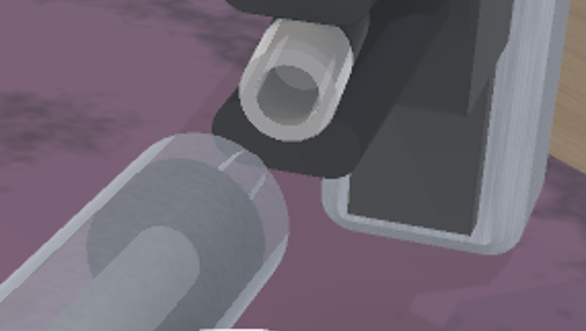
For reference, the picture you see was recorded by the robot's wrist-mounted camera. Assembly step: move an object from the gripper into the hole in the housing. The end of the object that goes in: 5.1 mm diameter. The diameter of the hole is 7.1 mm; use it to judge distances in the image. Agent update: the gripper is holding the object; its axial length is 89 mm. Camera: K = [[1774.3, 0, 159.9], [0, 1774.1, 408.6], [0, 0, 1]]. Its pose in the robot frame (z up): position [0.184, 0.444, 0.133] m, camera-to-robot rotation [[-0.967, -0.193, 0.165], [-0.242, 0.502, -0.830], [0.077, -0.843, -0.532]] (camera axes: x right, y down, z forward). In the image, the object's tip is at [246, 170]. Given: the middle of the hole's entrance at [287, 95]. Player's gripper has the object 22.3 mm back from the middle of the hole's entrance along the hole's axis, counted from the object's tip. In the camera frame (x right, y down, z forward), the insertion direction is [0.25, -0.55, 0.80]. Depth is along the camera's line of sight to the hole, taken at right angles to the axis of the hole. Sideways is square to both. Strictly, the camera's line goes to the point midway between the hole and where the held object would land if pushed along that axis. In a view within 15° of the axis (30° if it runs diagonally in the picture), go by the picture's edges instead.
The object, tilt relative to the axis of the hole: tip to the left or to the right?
right
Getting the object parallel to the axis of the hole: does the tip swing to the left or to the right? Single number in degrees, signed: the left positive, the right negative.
8
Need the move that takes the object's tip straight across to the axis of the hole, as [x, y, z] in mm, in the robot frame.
[0.0, -0.1, -1.8]
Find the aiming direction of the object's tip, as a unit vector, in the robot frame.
[-0.11, -0.99, -0.03]
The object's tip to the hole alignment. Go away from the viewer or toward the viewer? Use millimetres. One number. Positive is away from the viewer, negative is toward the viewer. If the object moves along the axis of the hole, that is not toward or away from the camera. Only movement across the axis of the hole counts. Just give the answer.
1.7
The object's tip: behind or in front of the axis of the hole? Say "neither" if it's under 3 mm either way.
neither
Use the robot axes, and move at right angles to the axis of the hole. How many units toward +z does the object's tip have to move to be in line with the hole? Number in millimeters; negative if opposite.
-1.8
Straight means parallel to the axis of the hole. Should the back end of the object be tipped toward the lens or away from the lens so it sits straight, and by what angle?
Away from the lens, 3°
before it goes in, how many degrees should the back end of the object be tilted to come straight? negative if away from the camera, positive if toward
-3°
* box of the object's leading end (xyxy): [226, 151, 265, 190]
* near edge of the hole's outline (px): [300, 68]
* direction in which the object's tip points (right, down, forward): [0.35, -0.45, 0.82]
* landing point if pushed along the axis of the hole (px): [289, 80]
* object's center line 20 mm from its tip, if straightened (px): [199, 269]
